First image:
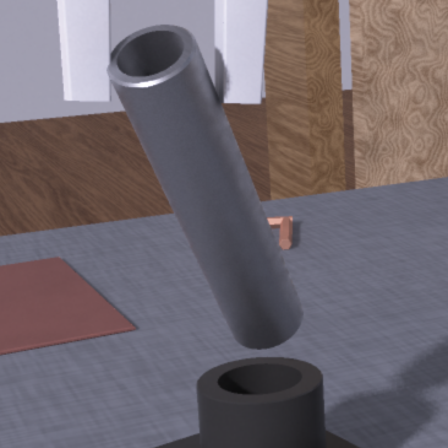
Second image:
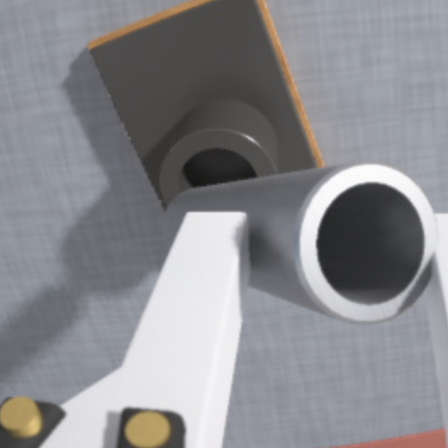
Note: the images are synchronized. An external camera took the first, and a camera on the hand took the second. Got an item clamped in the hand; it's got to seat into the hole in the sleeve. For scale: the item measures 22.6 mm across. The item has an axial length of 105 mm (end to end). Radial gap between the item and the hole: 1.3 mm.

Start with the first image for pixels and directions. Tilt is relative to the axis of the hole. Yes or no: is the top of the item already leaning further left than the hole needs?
yes
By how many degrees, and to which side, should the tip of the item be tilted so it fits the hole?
13° to the left
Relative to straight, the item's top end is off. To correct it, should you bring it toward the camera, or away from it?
away
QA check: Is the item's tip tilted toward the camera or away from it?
The tip is tilted 32° away from the camera.
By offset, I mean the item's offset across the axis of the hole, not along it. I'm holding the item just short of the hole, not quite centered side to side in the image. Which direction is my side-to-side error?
Rightward.
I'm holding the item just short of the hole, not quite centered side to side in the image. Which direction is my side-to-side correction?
Leftward.
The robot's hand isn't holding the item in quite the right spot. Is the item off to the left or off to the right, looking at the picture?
It's off to the right.
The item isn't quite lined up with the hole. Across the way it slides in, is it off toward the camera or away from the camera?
away
